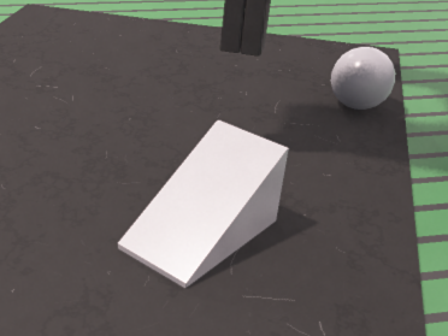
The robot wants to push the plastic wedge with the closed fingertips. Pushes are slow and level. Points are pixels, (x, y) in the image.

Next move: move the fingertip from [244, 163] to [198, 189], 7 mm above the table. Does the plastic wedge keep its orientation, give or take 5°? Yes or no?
No

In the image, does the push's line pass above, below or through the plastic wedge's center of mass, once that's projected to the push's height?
Above it

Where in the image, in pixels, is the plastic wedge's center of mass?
[215, 201]
